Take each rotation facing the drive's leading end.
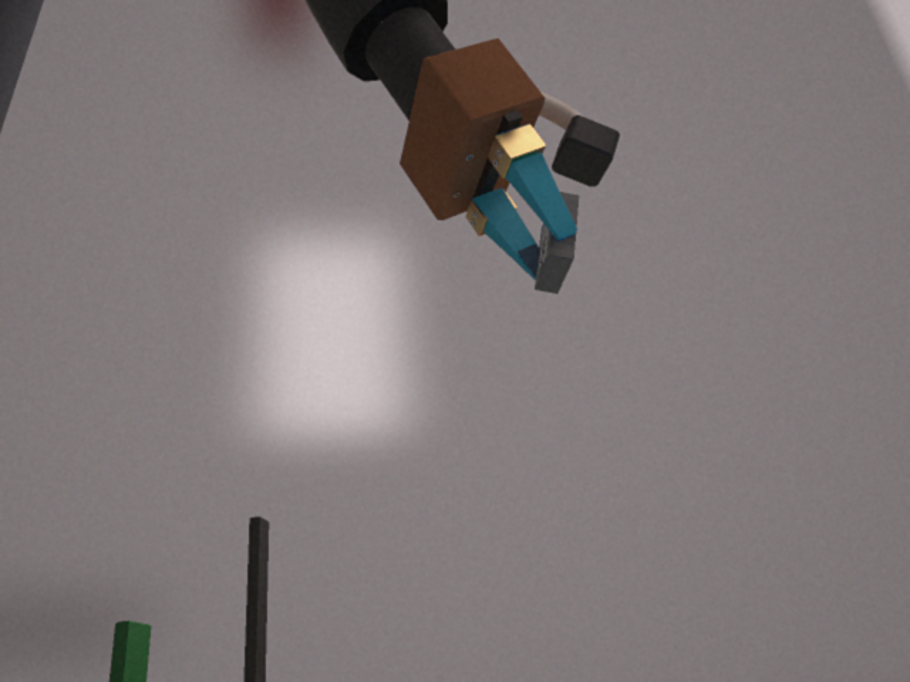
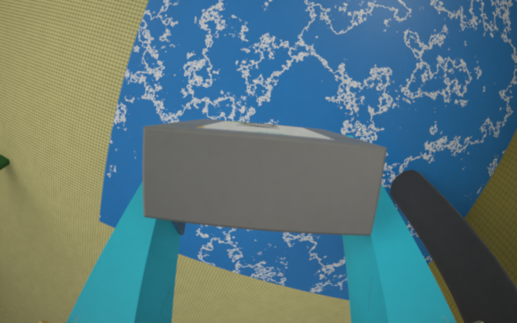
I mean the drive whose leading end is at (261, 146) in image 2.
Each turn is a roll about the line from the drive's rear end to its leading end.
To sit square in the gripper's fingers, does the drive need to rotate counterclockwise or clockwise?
clockwise
